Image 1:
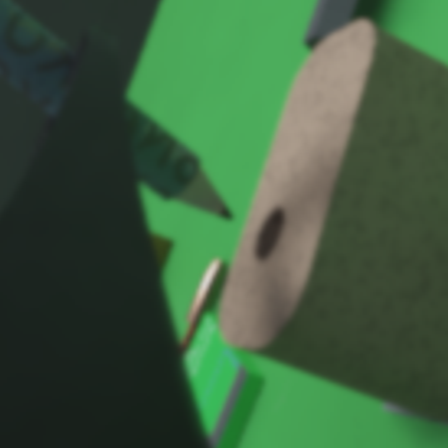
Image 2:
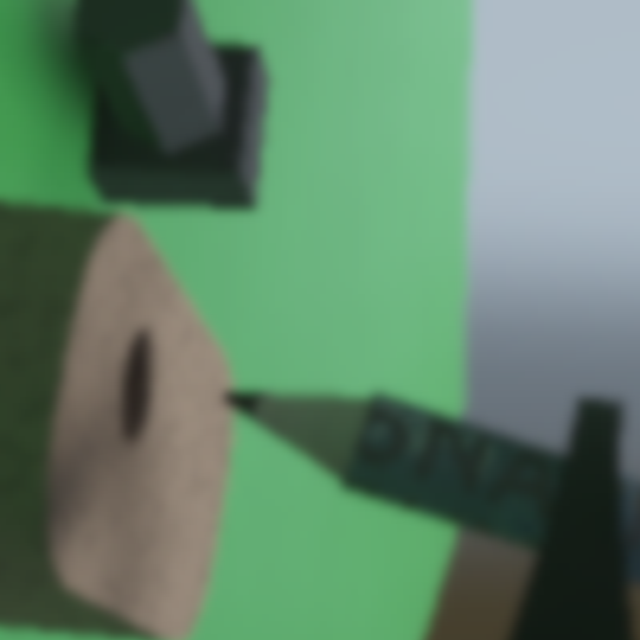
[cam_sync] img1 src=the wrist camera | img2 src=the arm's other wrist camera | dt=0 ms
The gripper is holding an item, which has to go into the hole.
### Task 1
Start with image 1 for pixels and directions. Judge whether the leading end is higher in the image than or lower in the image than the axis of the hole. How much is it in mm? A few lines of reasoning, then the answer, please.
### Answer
Leading end at [232, 218], hole at [268, 233]
Gap along the axis ≈ 7.8 mm
Pushed straight in, it lands at [268, 234]
Its miss has a component of 0.5 px down in the image
Scale that way ≈ 5.51 px/mm
Offset = 0.5 / 5.51 = 0.1 mm
Answer: 0.1 mm lower
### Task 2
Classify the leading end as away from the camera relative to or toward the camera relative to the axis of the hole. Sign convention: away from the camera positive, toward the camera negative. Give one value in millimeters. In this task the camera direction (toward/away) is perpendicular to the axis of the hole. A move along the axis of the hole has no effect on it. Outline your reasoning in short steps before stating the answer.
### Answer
Image 1: leading end at [232, 218], hole at [268, 233]
Image 2: leading end at [223, 395], hole at [138, 385]
Let g be the gap along the axis, d the offset away from image 1's camera, and s the offset downward in image 1
s ≈ 0.1 mm
In image 1 it looks 7.1 mm out along the axis: 0.92 g + 0.38 d = 7.1
In image 2 it looks 0.1 mm across the axis (down is positive): -0.89 d - 0.46 s = 0.1
Solving: g = 7.8 mm, d = -0.2 mm
Answer: -0.2
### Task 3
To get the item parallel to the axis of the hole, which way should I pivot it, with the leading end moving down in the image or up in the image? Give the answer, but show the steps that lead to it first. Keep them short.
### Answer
Leading end at [232, 218]
30 mm back along its center line: [106, 118]
If it were straight, that would be at [78, 152]
The difference has a component of 42.0 px up in the image
At about 5.99 px/mm, that's 42.0 / 5.99 = 7.0 mm
Its rear end leans asin(7.0 / 30) = 13° that way, so its leading end points down in the image
Answer: Up
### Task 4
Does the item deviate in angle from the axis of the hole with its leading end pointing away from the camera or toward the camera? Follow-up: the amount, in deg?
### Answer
7° away
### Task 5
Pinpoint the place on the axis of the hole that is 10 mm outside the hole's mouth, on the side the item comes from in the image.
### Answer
[221, 213]
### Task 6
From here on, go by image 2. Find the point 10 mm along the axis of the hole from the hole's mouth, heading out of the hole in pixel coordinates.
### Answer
[248, 396]
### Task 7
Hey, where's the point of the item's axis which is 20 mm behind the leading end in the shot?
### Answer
[430, 463]
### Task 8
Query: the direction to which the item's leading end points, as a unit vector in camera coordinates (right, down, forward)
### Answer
[-0.92, -0.32, -0.20]
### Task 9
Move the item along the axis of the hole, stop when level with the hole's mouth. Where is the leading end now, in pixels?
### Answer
[138, 387]
